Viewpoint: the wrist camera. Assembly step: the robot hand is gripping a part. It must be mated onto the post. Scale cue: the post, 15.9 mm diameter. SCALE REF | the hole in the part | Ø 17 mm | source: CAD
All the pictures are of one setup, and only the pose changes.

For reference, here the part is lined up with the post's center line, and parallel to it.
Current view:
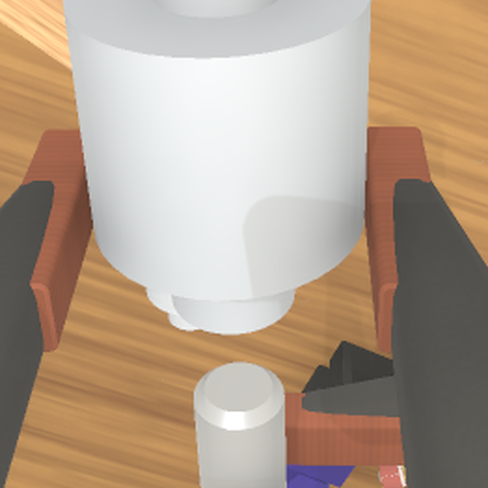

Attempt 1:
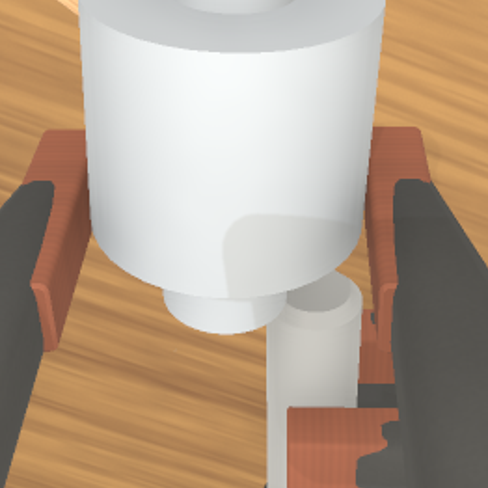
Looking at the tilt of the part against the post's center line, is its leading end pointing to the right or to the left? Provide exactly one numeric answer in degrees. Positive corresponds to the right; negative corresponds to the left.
-3
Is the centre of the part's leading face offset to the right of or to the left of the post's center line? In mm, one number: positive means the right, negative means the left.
-14.6
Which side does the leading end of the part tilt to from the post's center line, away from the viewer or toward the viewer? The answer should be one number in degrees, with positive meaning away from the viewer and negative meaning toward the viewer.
-1
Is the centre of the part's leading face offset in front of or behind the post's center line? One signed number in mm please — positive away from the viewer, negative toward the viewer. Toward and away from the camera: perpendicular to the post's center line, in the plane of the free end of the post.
-2.2

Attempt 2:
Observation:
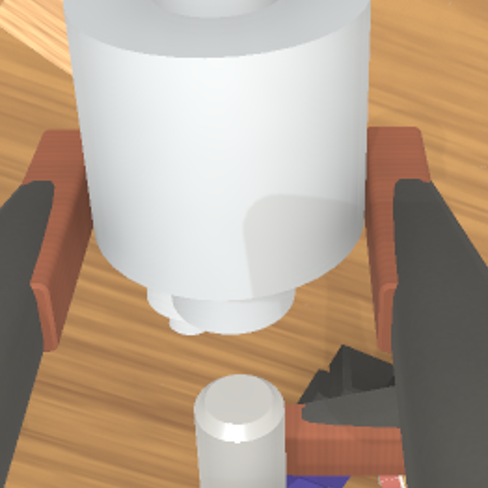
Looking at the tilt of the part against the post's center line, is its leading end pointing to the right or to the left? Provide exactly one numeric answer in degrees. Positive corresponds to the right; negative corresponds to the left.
0
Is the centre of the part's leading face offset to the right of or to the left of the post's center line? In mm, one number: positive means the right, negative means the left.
+0.1
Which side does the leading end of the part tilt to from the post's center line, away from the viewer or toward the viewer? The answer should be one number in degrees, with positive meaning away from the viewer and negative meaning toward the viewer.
0
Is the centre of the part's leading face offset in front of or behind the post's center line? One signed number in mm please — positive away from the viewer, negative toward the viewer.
0.0

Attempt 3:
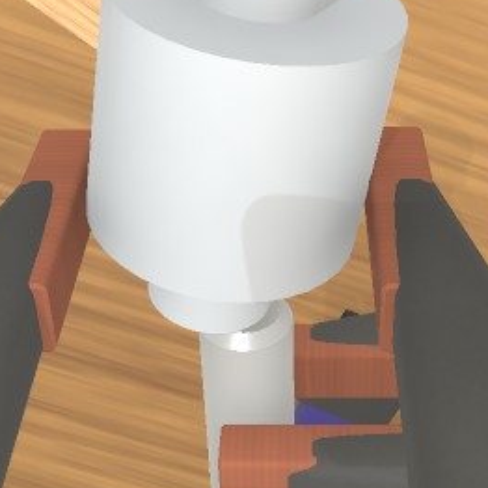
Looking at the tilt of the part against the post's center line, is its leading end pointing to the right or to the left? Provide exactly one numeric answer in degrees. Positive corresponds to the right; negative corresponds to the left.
-10
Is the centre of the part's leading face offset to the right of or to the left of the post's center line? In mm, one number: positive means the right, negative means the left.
-5.7
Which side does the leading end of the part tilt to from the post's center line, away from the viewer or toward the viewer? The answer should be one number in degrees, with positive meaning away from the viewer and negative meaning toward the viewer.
+1
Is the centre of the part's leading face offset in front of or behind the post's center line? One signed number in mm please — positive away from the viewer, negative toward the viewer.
-1.4

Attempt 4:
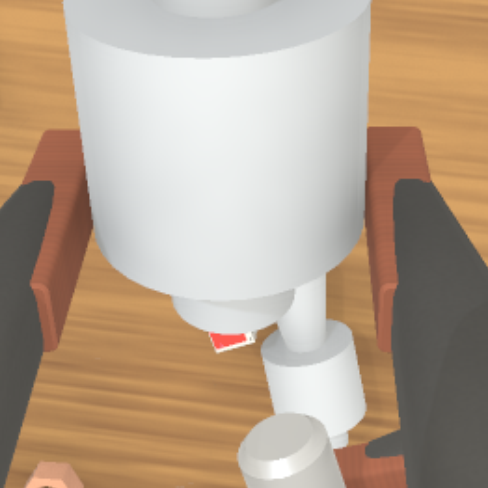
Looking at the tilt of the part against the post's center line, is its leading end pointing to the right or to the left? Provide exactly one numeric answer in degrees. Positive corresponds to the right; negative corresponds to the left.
-13
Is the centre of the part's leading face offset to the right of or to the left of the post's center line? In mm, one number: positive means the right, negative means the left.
+0.9
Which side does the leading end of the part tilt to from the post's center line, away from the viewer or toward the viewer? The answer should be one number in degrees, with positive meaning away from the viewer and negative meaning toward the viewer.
+12
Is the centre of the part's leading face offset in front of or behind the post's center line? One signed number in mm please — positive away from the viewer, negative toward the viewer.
+3.2

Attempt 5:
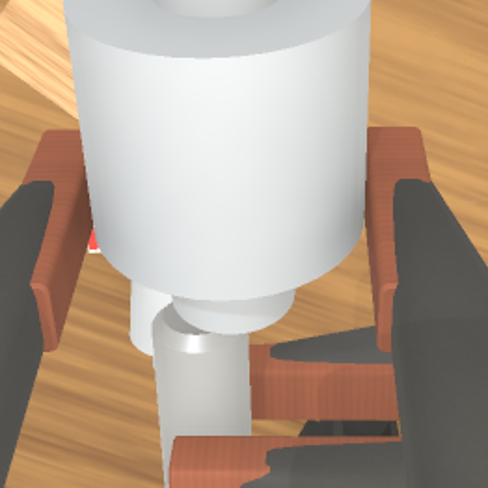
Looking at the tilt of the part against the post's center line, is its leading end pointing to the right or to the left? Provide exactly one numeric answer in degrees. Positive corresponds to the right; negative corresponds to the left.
+1
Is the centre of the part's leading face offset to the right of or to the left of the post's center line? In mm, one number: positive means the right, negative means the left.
+5.8
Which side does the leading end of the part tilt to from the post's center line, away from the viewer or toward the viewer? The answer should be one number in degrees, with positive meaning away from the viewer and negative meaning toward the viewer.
+6
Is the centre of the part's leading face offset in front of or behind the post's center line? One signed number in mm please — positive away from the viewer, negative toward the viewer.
-0.5

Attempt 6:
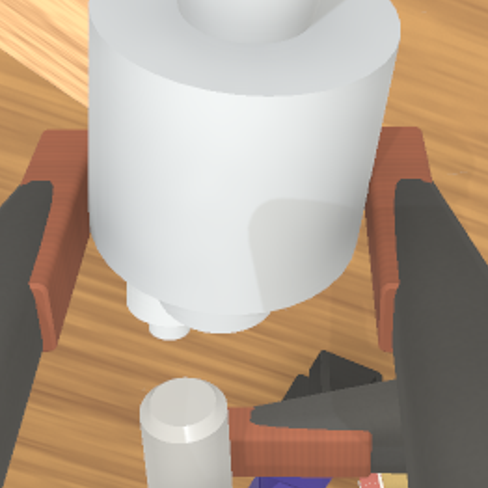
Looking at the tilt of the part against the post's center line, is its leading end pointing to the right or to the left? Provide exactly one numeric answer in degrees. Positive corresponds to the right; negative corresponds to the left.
-7
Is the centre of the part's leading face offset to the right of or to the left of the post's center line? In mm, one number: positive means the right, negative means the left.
+7.3
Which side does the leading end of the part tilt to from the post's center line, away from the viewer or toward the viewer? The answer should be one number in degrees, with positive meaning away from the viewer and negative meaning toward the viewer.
+7
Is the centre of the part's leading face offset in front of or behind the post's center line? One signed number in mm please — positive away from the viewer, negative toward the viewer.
-1.7

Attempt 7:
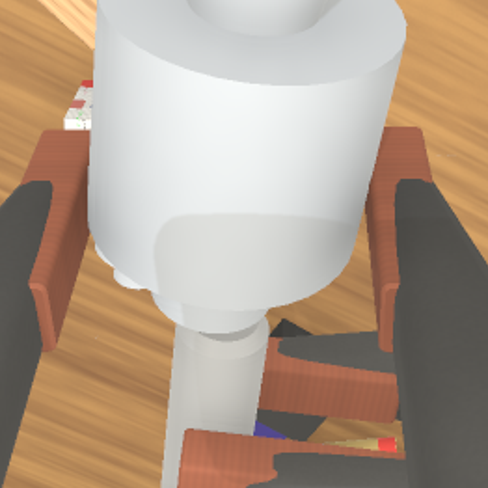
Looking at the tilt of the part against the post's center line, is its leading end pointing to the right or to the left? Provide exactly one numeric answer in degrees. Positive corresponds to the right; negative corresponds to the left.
-1
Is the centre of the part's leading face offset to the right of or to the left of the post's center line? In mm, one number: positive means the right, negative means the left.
-2.6
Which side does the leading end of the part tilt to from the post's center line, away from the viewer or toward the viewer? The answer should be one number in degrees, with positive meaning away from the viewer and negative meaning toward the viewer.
+3
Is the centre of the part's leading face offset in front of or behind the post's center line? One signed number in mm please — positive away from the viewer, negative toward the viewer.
-1.2
